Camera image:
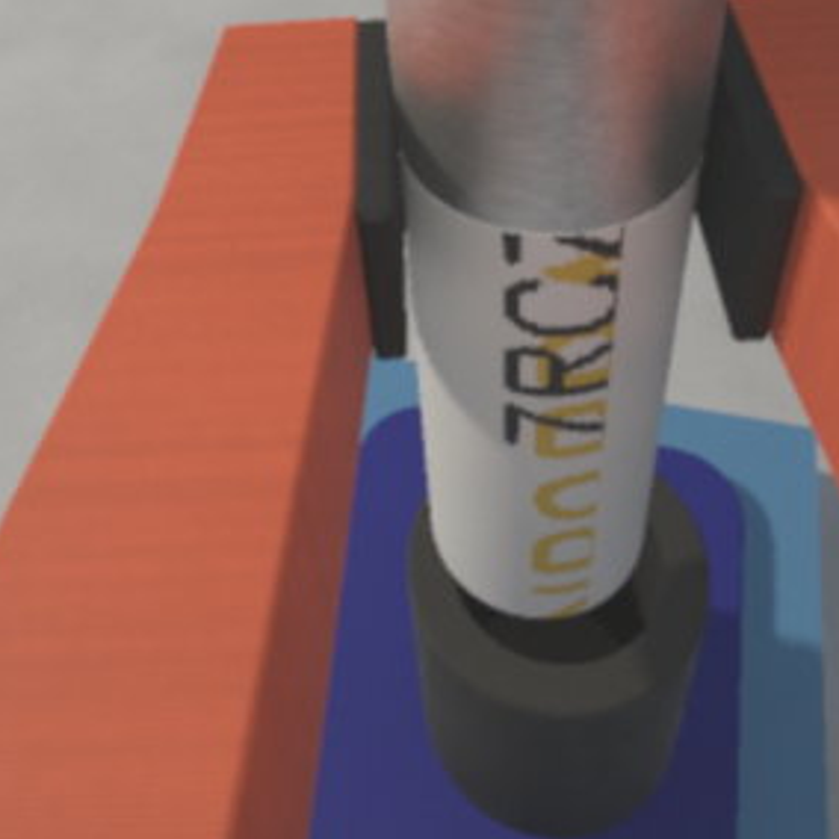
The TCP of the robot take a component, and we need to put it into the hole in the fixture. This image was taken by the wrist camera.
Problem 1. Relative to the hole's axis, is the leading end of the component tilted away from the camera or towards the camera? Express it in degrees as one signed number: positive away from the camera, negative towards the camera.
0.0
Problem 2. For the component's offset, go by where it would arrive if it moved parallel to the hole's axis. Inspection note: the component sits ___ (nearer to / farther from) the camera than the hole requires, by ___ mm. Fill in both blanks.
Nearer to, 5.1 mm
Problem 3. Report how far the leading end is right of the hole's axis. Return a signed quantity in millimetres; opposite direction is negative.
-2.0
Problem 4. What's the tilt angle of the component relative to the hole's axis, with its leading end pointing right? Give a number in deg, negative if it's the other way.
0.0
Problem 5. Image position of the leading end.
[536, 517]
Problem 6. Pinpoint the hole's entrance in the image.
[556, 557]
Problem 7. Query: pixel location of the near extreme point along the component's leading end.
[530, 619]
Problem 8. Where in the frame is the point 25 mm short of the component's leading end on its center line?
[541, 340]
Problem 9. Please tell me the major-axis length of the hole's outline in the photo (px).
217
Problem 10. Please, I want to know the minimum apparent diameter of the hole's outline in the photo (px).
196
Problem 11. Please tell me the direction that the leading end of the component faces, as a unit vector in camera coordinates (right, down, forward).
[0.08, 0.74, 0.66]
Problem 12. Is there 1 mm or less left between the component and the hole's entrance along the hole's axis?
No
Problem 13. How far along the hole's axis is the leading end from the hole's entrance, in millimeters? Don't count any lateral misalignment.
16.8 mm
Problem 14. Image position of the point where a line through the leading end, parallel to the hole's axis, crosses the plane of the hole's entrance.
[533, 605]
